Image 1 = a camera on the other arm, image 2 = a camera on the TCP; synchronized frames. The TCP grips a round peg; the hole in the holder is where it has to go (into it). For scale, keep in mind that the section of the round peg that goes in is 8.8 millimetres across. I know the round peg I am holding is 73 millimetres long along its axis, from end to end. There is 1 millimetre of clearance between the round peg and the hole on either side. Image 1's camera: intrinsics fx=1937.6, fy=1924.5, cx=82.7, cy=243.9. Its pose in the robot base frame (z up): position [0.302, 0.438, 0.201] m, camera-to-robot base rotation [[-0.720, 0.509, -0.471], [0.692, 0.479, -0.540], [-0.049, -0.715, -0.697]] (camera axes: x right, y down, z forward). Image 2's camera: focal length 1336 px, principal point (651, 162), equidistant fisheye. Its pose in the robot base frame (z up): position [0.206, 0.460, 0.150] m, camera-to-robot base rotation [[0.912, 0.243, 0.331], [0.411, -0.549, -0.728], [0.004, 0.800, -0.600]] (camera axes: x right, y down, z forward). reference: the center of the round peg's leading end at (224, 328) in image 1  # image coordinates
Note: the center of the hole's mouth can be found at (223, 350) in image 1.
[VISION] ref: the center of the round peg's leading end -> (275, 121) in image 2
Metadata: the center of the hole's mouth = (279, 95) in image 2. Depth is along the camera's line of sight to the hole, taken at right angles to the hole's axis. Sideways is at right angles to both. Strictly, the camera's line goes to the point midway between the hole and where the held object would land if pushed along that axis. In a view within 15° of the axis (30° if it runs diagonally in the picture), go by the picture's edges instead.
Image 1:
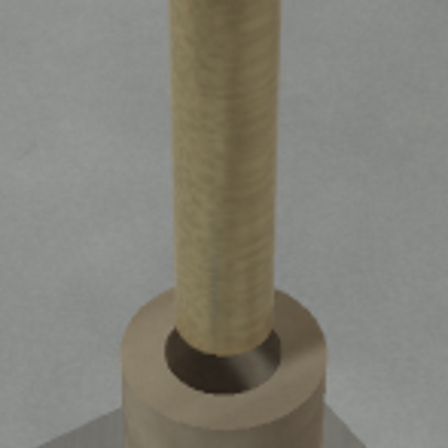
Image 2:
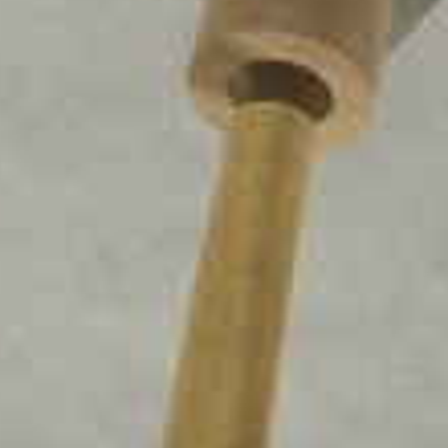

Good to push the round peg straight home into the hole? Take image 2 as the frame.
Yes. It's lined up and straight, so guide it straight in.
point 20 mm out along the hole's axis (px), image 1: (223, 192)
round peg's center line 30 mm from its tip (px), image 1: (224, 74)
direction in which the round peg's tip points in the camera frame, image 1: [0.05, 0.71, 0.70]
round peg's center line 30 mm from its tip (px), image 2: (223, 400)
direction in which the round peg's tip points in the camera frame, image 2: [-0.01, -0.80, 0.60]
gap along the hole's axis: 3 mm
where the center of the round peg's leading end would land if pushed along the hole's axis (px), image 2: (280, 94)
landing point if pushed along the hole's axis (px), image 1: (224, 352)
